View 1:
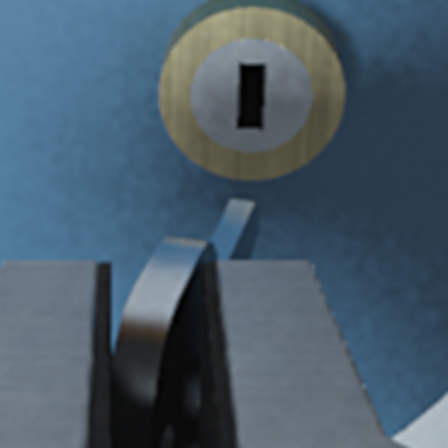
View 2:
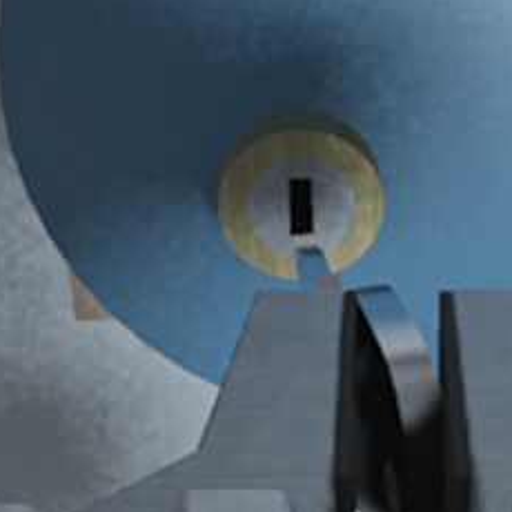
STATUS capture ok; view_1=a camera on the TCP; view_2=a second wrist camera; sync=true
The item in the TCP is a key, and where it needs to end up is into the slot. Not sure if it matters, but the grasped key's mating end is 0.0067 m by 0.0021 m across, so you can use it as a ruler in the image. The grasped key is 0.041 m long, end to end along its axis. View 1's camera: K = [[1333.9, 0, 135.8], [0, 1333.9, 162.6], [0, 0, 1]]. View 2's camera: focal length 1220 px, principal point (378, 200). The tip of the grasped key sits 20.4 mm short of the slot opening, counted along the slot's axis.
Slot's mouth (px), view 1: (251, 96)
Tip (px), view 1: (247, 220)
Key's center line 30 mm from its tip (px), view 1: (168, 395)
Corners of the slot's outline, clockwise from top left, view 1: (238, 62), (266, 63), (263, 129), (236, 128)
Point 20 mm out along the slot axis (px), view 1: (254, 177)
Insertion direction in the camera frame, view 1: [0.07, -0.41, 0.91]
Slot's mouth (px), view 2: (301, 206)
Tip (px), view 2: (305, 255)
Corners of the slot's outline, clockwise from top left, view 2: (287, 178), (312, 177), (313, 234), (289, 235)
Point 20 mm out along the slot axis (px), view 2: (302, 290)
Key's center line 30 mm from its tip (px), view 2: (386, 429)
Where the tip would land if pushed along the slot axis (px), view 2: (303, 173)
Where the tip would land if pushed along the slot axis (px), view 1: (245, 133)
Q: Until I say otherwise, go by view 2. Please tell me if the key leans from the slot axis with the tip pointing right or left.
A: Left
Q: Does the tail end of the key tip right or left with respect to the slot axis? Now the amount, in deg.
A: Right, 12°
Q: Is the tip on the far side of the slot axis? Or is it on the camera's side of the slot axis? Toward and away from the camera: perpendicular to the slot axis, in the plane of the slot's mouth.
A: Camera's side
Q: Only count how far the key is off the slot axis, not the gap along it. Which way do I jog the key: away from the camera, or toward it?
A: away
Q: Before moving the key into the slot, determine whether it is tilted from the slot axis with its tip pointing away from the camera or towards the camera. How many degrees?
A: Towards, 1°
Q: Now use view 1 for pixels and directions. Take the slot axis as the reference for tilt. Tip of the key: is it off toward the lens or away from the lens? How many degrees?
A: Away from the lens, 2°
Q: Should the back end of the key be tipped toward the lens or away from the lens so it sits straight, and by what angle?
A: Away from the lens, 2°
